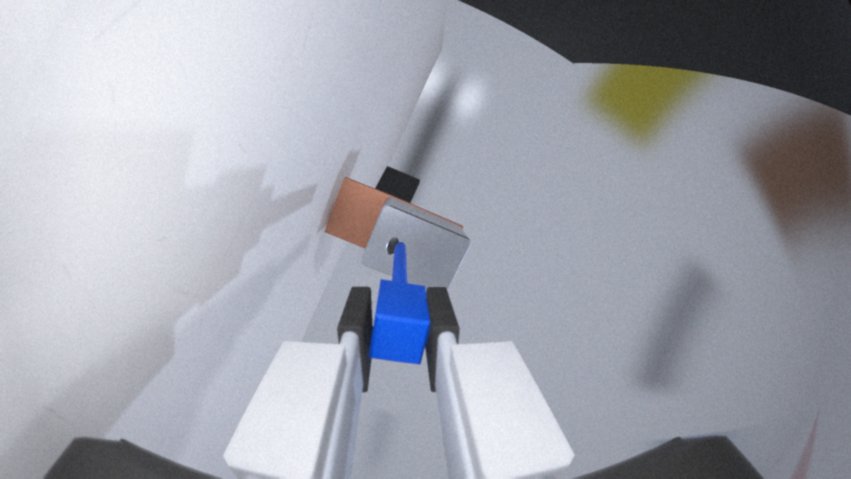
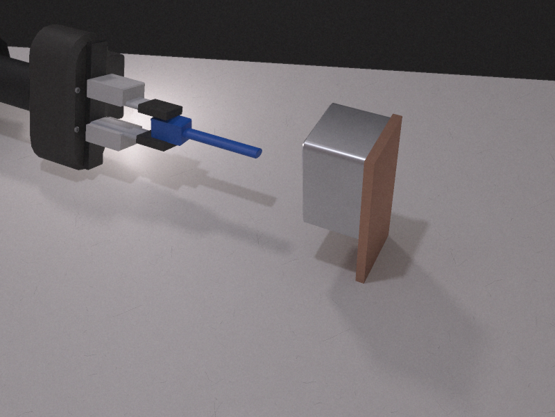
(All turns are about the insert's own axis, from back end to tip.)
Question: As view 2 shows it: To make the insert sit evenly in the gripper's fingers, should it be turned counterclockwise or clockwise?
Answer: Clockwise
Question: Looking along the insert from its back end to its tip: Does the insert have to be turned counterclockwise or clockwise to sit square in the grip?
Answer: Counterclockwise
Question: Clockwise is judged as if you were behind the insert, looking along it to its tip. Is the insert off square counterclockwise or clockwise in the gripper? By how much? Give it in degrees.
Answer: 10 degrees clockwise
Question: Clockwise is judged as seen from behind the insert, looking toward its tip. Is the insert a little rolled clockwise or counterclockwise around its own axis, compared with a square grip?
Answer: Clockwise
